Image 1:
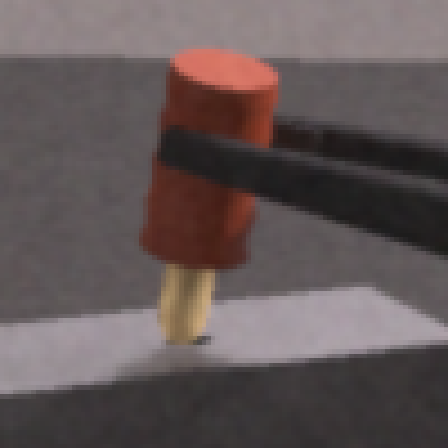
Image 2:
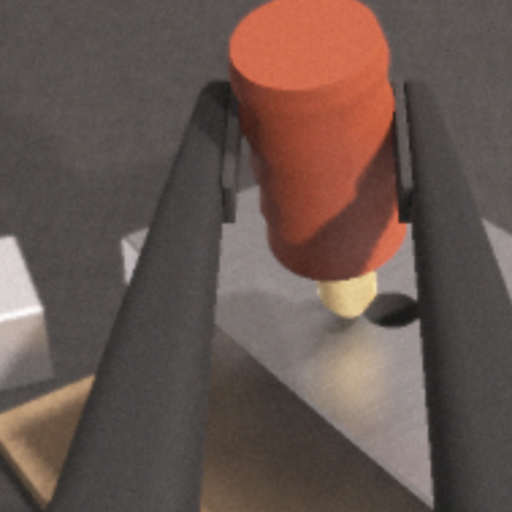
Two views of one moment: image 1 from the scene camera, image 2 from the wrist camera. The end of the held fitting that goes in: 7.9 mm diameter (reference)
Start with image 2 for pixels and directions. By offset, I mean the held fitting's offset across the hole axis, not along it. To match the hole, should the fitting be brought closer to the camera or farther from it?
Farther

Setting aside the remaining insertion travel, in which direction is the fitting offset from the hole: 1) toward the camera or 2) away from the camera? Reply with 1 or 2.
1

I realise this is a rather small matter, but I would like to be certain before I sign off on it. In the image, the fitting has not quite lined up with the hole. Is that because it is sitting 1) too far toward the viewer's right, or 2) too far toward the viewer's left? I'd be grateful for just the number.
2

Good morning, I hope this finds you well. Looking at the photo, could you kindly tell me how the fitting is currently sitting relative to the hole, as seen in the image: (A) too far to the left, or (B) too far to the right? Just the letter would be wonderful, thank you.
A

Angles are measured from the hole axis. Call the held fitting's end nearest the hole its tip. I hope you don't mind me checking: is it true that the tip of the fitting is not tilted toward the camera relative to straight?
Yes

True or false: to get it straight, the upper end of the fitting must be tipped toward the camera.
False

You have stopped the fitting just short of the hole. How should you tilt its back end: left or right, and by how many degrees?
Right, 6°

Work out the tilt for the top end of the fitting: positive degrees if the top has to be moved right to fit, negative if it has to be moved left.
+6°

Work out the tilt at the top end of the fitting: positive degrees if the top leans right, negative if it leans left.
-6°
